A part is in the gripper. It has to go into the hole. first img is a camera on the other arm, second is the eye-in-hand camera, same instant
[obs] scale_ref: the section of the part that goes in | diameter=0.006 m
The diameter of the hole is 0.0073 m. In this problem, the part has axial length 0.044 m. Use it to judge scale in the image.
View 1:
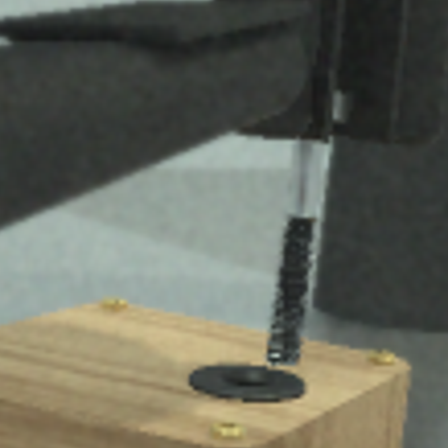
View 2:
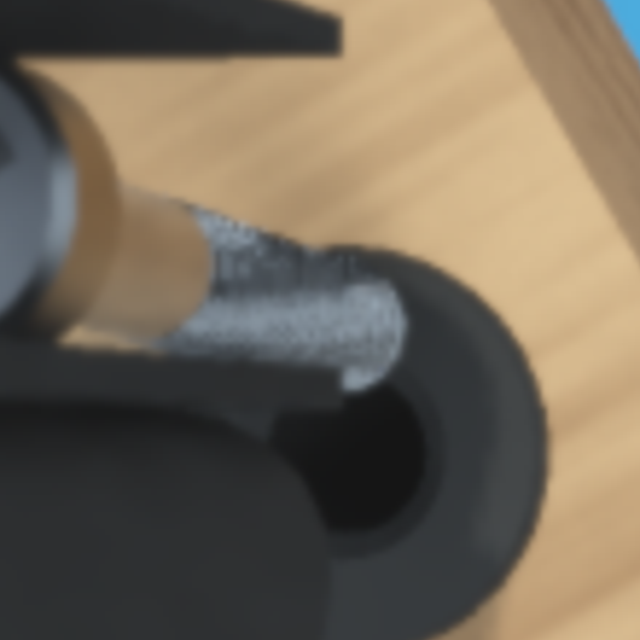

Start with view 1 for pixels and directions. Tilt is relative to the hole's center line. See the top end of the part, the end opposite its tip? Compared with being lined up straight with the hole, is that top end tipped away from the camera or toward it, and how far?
Away from the camera, 6 degrees.
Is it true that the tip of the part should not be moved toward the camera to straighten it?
Yes
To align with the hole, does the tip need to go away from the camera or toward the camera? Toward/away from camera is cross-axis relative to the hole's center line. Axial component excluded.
Toward
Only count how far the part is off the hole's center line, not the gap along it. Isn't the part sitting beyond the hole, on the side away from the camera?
Yes
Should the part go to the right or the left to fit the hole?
It should go to the left.
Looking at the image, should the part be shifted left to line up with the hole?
Yes
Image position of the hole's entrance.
[248, 378]
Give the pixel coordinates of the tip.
[281, 363]
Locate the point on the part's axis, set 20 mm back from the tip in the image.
[298, 237]
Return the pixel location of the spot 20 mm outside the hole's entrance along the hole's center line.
[264, 251]
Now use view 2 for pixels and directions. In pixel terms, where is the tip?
[342, 327]
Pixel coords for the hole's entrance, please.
[340, 452]
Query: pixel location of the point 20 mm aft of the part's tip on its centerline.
[174, 276]
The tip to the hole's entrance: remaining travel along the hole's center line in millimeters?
2.1 mm
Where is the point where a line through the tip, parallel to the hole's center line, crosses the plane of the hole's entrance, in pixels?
[354, 328]
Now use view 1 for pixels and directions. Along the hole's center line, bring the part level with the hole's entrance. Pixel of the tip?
[280, 377]
